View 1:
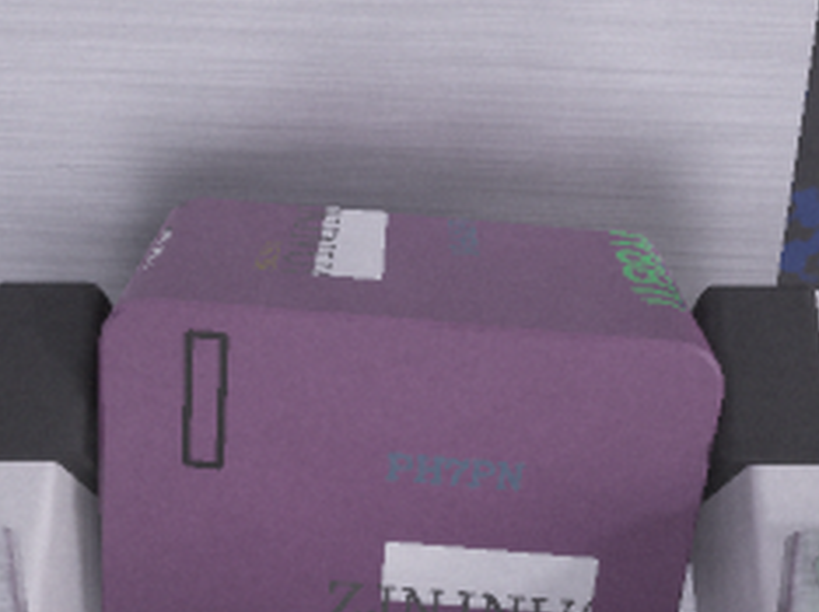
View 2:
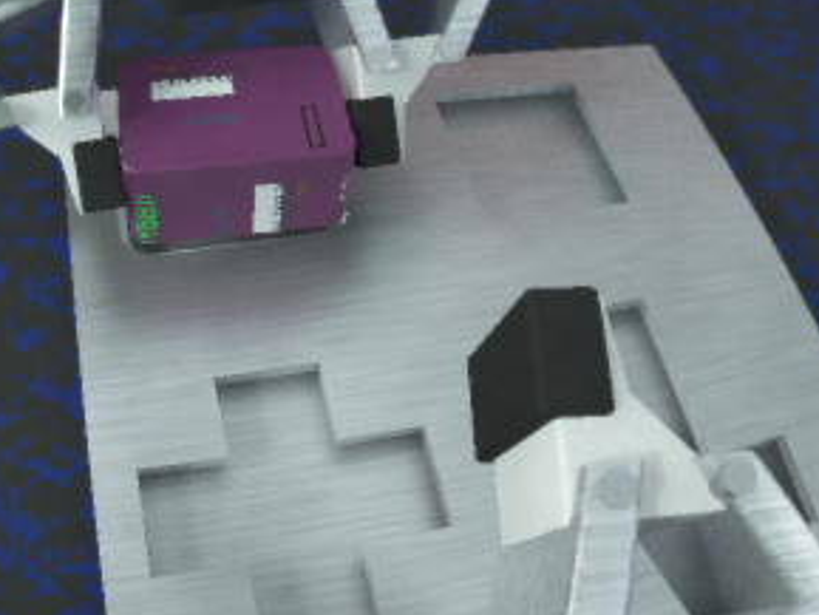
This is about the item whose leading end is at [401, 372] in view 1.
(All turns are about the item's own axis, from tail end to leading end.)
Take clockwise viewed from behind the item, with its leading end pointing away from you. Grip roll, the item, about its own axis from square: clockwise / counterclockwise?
Clockwise
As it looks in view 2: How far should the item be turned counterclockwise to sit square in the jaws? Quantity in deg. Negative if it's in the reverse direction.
5
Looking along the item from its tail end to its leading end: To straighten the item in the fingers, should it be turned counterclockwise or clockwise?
Counterclockwise
